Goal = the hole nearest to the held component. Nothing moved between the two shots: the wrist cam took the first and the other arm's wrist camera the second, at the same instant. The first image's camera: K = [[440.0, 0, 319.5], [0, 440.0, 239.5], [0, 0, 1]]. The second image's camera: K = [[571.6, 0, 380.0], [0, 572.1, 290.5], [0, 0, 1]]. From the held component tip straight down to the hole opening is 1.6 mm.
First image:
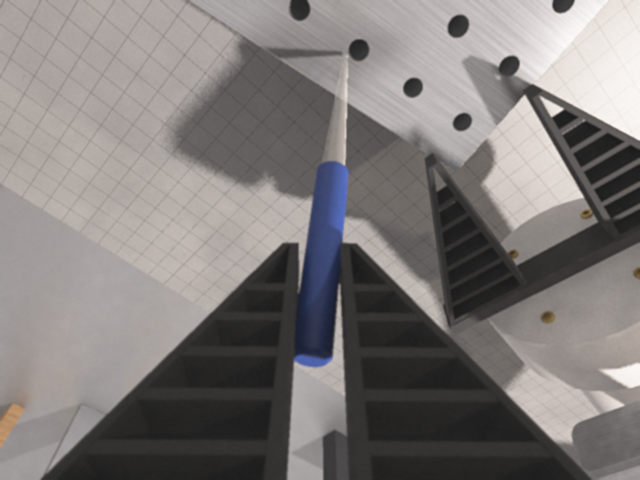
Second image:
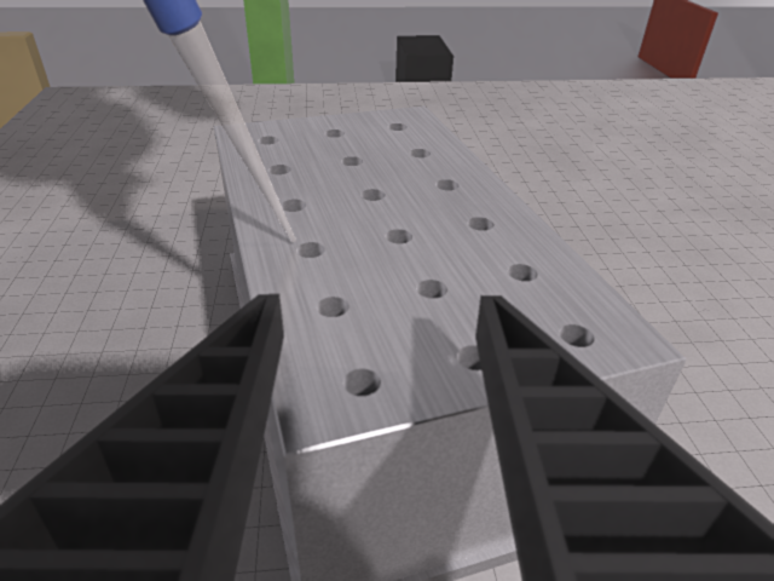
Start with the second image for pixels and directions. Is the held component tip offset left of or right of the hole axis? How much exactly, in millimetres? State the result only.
left, 4.0 mm
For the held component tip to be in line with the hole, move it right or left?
right
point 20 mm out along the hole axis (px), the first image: (363, 64)
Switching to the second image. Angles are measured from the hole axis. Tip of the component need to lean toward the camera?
Yes
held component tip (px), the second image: (293, 240)
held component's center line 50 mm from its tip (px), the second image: (196, 52)
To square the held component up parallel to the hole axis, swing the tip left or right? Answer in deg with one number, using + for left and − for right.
17
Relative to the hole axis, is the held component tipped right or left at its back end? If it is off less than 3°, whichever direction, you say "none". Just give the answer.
left
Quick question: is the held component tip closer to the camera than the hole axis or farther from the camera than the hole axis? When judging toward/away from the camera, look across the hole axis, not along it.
farther
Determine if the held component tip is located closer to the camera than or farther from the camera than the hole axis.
farther
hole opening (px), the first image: (358, 50)
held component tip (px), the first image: (345, 56)
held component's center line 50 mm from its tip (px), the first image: (334, 157)
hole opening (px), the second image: (310, 249)
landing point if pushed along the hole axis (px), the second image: (294, 245)
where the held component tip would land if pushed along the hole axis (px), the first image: (345, 54)
